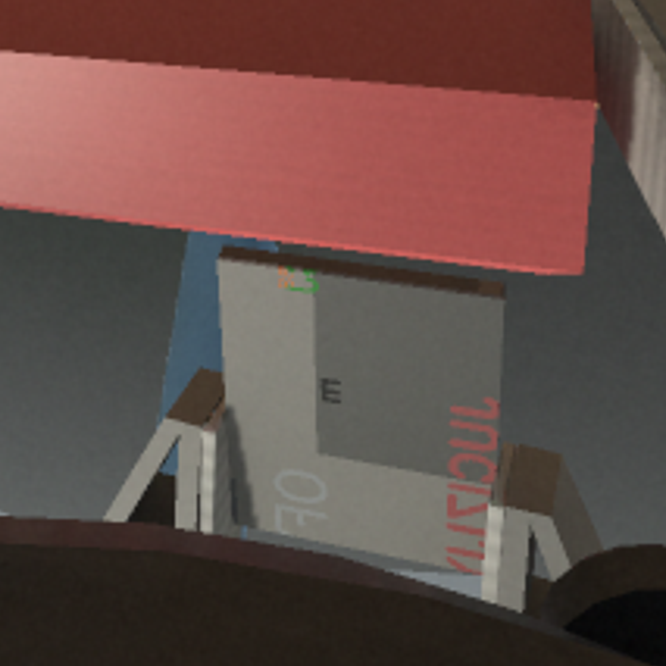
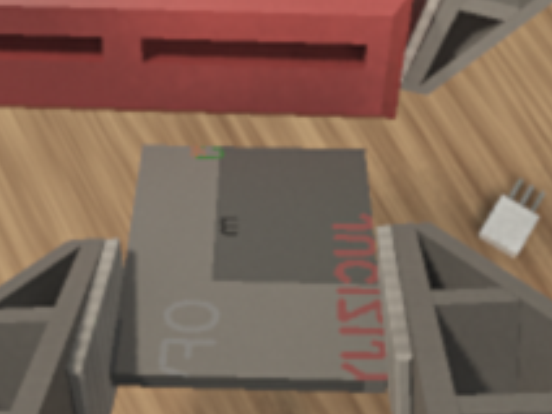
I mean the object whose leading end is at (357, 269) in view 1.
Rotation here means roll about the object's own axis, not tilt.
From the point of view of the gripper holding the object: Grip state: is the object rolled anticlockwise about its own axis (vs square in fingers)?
No
